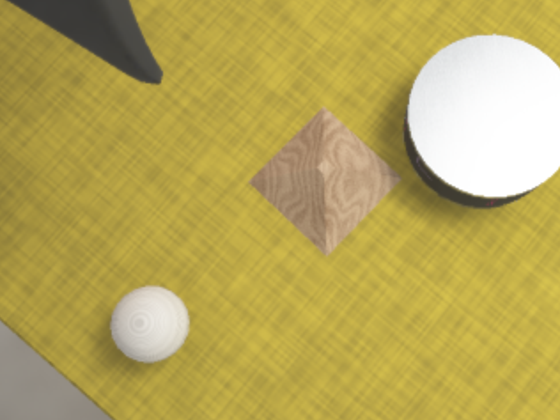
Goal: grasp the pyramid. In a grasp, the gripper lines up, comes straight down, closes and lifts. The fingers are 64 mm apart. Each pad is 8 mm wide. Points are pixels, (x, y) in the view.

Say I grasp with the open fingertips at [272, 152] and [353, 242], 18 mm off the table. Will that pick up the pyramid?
No
